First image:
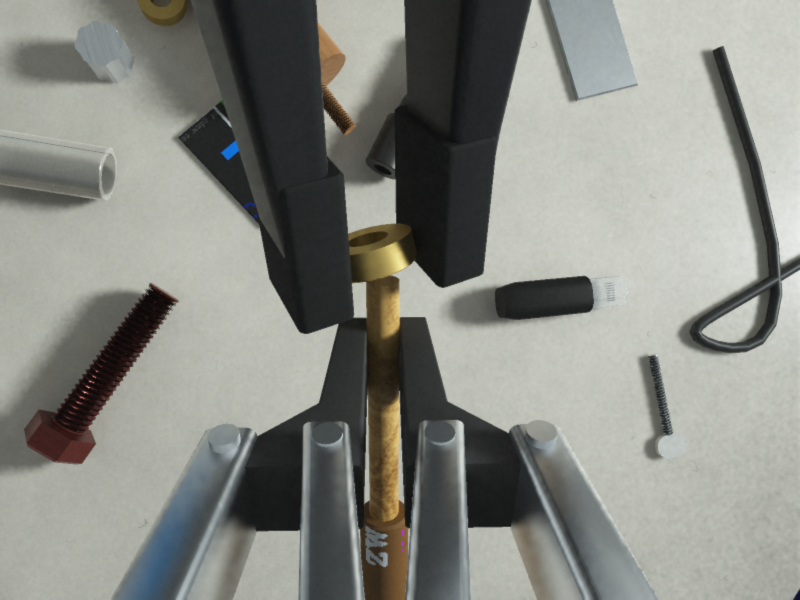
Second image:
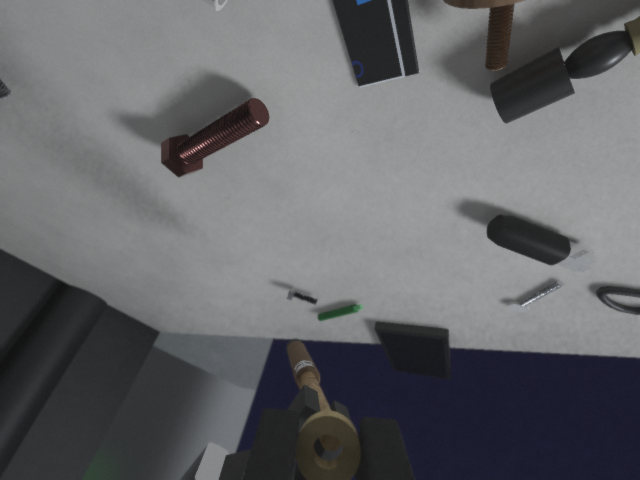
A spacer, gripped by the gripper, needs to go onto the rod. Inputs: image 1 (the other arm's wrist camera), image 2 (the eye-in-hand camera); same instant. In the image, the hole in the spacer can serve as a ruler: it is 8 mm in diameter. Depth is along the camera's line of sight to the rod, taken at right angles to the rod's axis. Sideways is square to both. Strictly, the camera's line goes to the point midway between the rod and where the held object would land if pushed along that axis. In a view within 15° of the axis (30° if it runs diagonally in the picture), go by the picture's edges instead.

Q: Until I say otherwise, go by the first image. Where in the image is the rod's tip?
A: (382, 280)
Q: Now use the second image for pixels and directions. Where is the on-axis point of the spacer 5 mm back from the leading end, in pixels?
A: (327, 451)
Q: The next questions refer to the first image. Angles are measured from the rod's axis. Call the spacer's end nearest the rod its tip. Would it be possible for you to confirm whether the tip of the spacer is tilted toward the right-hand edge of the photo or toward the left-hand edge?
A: It is tilted toward the right-hand edge.
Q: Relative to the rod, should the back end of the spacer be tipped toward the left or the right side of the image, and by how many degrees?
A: Toward the right side, 14 degrees
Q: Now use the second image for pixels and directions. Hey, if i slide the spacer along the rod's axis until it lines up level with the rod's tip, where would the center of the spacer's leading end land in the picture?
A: (326, 438)
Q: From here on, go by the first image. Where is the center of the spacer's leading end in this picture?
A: (374, 265)
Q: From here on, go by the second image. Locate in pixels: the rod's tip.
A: (331, 438)
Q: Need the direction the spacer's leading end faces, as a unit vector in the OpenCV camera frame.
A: [0.05, 0.23, 0.97]
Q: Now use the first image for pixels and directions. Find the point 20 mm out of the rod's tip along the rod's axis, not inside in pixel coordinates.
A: (382, 175)
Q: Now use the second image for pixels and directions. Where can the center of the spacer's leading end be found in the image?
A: (328, 443)
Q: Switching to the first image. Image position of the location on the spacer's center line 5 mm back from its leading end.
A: (367, 241)
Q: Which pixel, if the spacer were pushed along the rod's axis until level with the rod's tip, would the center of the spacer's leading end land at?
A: (374, 281)
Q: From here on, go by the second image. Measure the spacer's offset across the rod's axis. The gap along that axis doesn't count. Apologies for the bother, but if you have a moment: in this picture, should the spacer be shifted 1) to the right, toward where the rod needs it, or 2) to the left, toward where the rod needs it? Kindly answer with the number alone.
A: 1
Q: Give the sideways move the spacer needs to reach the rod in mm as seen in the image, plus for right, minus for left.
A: +1.4 mm
